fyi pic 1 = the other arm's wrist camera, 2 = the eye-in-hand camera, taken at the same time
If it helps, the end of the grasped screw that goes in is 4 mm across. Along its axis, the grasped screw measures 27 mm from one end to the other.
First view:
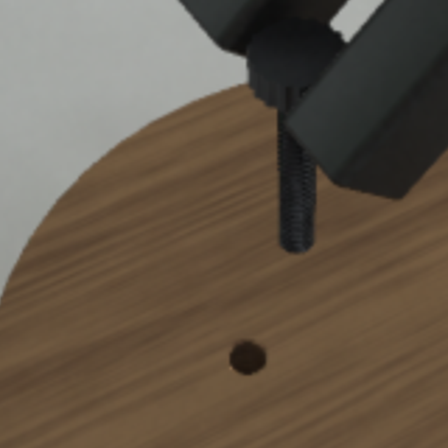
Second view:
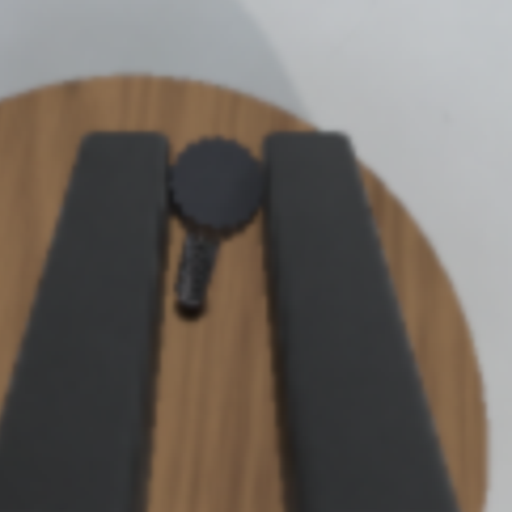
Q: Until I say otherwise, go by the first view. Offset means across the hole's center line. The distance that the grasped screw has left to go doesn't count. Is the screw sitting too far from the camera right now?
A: Yes
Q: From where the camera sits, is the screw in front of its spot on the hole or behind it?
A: behind
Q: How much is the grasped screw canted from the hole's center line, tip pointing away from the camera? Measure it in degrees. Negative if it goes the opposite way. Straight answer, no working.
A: -7.5
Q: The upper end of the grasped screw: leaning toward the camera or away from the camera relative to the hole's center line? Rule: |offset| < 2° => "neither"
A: Away
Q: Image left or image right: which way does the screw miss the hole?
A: Image right
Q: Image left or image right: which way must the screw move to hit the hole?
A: Image left
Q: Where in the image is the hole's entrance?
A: [247, 357]
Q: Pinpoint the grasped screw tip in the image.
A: [296, 240]
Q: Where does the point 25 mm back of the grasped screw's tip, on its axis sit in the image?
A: [298, 68]
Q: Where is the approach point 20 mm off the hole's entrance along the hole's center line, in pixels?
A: [244, 266]
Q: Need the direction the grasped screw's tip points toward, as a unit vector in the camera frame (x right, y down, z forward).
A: [-0.01, 0.66, 0.75]
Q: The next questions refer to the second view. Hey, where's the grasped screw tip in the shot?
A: [191, 288]
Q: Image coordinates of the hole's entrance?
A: [190, 303]
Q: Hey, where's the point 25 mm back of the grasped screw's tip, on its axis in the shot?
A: [215, 189]
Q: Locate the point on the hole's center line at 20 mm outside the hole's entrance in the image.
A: [188, 224]
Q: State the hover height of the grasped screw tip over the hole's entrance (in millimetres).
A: 18.5 mm
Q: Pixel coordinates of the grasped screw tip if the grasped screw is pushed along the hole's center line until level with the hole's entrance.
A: [192, 359]
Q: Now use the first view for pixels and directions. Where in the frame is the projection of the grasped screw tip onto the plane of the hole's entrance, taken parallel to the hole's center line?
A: [294, 325]
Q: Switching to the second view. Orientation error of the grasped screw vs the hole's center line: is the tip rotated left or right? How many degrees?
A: Left, 6.1°
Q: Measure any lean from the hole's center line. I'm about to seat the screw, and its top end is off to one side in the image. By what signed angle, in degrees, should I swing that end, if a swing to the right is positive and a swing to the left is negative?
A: -6.1°
